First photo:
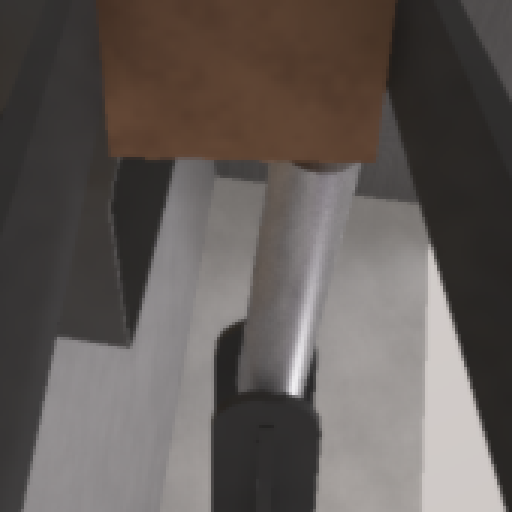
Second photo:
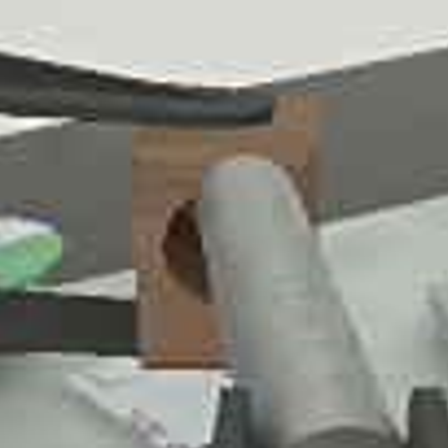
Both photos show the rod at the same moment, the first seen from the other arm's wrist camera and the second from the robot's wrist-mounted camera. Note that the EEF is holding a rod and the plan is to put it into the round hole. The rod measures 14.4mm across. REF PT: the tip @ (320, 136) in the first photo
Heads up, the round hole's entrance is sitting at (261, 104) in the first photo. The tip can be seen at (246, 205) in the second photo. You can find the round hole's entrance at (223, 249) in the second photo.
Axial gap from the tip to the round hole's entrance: 9 mm
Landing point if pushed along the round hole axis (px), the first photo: (323, 89)
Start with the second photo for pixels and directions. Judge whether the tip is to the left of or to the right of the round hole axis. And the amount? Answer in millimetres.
Right, 2 mm
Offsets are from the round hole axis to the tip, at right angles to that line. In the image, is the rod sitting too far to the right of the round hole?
Yes
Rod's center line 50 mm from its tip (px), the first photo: (286, 305)
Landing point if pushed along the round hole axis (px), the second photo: (248, 188)
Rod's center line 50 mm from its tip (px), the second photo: (293, 352)
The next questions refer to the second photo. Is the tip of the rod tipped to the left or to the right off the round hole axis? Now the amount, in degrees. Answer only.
Left, 8 degrees
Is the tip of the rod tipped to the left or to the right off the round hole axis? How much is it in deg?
Left, 8 degrees
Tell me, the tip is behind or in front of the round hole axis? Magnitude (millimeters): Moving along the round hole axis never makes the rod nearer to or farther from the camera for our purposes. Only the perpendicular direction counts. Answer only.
In front, 10 mm
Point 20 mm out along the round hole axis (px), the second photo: (216, 290)
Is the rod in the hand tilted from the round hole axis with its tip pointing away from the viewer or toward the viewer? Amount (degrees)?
Toward, 3 degrees
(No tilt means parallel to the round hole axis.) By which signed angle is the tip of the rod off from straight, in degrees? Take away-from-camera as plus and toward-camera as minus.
-3°
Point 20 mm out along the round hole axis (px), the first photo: (259, 200)
